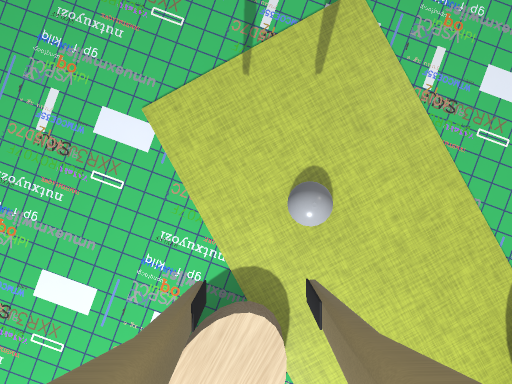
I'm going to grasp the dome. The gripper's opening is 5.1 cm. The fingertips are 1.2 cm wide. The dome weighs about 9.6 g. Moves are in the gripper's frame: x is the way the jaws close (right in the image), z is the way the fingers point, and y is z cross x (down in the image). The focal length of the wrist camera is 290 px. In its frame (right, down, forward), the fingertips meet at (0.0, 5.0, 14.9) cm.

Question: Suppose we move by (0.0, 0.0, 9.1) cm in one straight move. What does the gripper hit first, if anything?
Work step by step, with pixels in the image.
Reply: Path of the gripper's tip: (256, 290) to (255, 252)
Height above the table: 10.7 cm to 1.6 cm
Nothing is in the way.
Answer: Nothing

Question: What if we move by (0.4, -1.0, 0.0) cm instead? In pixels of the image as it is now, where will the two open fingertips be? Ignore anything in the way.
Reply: (213, 271) and (313, 269)

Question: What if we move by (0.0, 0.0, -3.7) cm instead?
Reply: (190, 324) and (322, 322)
